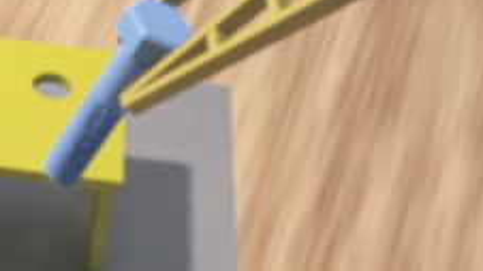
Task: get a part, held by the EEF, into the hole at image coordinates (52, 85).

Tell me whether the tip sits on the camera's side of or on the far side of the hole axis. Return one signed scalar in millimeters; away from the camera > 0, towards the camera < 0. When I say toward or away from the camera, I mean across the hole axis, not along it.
-43.2
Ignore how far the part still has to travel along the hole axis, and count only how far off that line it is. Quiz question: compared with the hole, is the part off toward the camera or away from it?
Toward it
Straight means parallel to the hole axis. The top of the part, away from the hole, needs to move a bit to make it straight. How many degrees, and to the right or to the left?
21° to the left
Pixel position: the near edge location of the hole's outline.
(50, 98)
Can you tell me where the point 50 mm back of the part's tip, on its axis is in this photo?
(154, 32)
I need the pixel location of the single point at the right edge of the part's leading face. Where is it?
(78, 179)
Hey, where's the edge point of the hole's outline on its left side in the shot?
(31, 82)
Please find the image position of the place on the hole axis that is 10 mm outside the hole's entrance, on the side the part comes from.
(56, 55)
